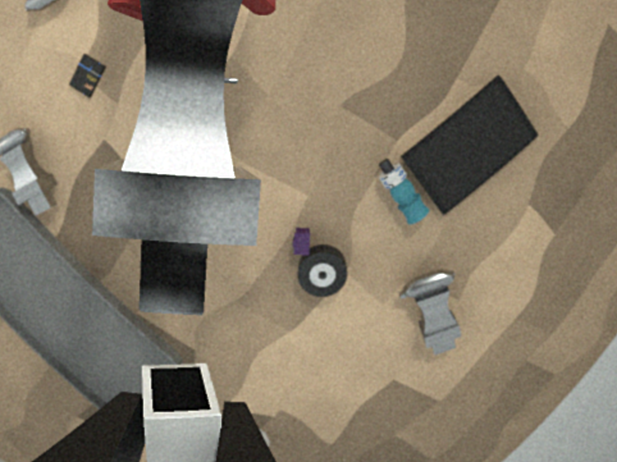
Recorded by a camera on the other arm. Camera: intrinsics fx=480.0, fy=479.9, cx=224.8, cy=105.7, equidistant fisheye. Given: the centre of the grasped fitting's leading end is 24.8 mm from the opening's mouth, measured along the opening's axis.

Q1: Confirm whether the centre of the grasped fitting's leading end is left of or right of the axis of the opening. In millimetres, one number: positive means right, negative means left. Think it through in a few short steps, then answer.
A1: Leading end at (172, 297), opening at (178, 388)
Gap along the axis ≈ 24.8 mm
Pushed straight in, it lands at (175, 399)
Its miss has a component of 3.6 px left
Scale that way ≈ 4.6 px/mm
Offset = 3.6 / 4.6 = 0.8 mm
=> -0.8
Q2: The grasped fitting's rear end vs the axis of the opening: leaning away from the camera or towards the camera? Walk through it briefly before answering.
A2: If it were straight, the grasped fitting would be seen about 68° from end-on
It's seen about 70° from end-on
Its rear end leans 70 - 68 = 2° away from the camera, so its leading end points towards the camera
=> Away
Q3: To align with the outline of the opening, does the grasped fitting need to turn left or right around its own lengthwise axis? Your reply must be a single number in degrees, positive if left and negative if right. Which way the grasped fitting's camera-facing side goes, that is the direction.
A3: -5
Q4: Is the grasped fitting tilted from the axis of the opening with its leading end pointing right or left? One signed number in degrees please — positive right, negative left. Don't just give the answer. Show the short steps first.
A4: Leading end at (172, 297)
50 mm back along its center line: (187, 43)
If it were straight, that would be at (174, 40)
The difference has a component of 14.1 px right
At about 5.25 px/mm, that's 14.1 / 5.25 = 2.7 mm
Its rear end leans asin(2.7 / 50) = 3° that way, so its leading end points left
=> -3
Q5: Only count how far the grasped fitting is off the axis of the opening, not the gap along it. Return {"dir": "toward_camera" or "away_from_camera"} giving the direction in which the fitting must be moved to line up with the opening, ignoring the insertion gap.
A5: {"dir": "away_from_camera"}
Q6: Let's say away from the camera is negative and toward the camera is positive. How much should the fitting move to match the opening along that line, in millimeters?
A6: -4.9 mm
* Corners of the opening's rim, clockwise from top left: (150, 368), (199, 366), (211, 409), (152, 412)
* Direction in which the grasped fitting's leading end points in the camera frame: [-0.06, 1.00, -0.06]
